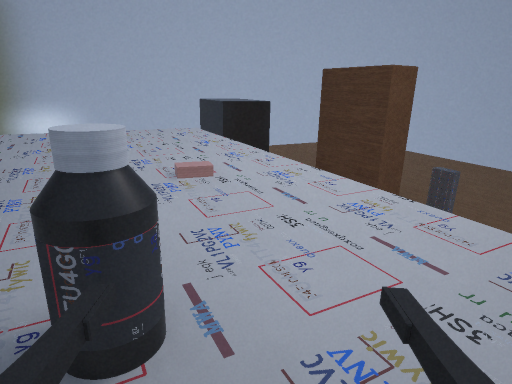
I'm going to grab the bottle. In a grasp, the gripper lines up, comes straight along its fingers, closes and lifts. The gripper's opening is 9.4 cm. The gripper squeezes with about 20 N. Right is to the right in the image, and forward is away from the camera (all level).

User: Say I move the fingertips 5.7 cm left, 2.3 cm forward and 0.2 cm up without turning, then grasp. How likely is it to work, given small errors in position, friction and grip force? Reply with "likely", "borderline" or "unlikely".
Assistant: borderline
